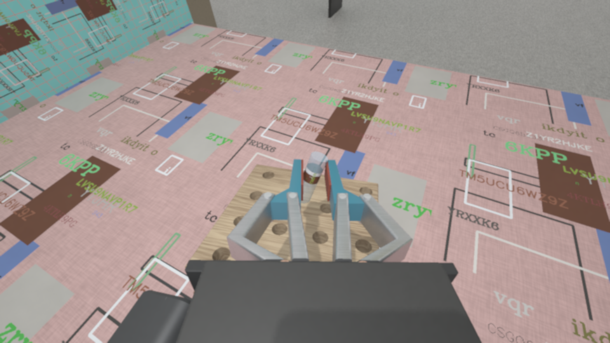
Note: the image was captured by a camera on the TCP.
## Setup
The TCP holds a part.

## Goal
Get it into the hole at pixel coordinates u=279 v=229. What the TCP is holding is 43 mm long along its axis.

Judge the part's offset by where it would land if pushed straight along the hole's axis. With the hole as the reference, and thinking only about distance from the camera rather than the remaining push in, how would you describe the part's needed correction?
Closer to the camera
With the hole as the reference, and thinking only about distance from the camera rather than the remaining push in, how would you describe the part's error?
Further from the camera than the target
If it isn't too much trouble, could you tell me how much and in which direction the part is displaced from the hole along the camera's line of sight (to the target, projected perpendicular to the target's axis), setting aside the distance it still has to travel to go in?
6.7 mm away from the camera
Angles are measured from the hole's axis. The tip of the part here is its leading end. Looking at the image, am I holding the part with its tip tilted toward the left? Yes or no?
Yes
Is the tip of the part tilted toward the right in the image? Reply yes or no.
no
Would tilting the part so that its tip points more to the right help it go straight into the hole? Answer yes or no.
yes
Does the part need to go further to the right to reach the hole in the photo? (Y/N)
N
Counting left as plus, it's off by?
-19.4 mm
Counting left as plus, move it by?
19.4 mm
